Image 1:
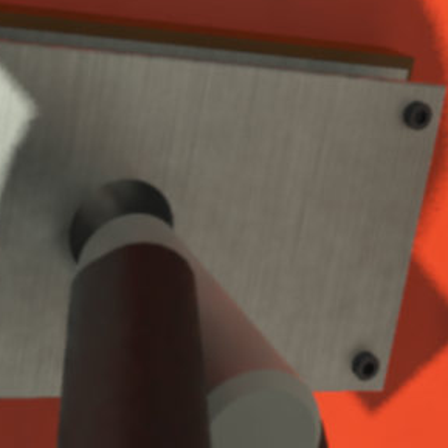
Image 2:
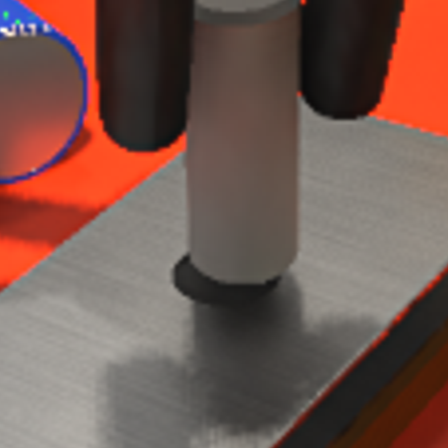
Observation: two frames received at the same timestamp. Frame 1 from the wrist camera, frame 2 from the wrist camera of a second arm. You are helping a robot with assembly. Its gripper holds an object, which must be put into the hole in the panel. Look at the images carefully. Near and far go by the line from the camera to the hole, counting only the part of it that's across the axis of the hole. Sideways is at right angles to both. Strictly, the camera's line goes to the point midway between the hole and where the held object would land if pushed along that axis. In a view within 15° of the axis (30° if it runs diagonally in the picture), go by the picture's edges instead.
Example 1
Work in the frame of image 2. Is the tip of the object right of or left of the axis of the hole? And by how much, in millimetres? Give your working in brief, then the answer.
Tip at (243, 258), hole at (226, 273)
Gap along the axis ≈ 3.8 mm
Pushed straight in, it lands at (244, 278)
Its miss has a component of 17.9 px right
Scale that way ≈ 6.3 px/mm
Offset = 17.9 / 6.3 = 2.8 mm
Answer: right, 2.8 mm
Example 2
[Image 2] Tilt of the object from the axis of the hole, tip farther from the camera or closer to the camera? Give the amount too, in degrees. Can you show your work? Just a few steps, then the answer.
If it were straight, the object would be seen about 56° from end-on
It's seen about 56° from end-on
Its back end leans 56 - 56 = 0°
Answer: 0°
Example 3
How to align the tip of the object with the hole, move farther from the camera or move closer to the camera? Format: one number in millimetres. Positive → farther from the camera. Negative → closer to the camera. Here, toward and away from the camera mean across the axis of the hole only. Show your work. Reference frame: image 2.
Image 2: tip at (243, 258), hole at (226, 273)
Image 1: tip at (127, 262), hole at (122, 231)
Let g be the gap along the axis, d the offset away from image 2's camera, and s the offset to the right in image 2
s ≈ 2.8 mm
In image 2 it looks 2.2 mm out along the axis: 0.83 g + 0.56 d = 2.2
In image 1 it looks -2.1 mm across the axis (right is positive): 0.99 d - 0.15 s = -2.1
Solving: g = 3.8 mm, d = -1.7 mm
Answer: 1.7
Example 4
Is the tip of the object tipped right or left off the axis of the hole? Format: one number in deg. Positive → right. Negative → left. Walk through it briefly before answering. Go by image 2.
Tip at (243, 258)
30 mm back along its center line: (240, 82)
If it were straight, that would be at (239, 82)
The difference has a component of 1.3 px right
At about 6.97 px/mm, that's 1.3 / 6.97 = 0.2 mm
Its back end leans asin(0.2 / 30) = 0° that way
Answer: 0
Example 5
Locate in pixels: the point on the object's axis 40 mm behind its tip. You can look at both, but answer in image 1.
(241, 425)
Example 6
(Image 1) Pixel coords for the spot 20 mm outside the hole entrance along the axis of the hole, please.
(167, 292)
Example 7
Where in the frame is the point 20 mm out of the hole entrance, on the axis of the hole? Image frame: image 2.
(222, 162)
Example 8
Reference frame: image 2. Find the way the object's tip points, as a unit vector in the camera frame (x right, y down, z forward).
[0.06, 0.75, 0.66]
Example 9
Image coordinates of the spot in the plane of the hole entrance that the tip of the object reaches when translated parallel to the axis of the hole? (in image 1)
(120, 251)
